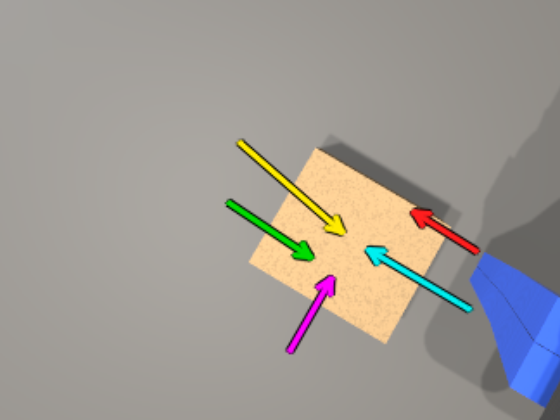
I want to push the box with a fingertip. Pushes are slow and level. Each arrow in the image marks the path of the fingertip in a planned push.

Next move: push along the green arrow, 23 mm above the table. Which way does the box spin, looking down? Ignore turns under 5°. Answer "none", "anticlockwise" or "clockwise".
anticlockwise
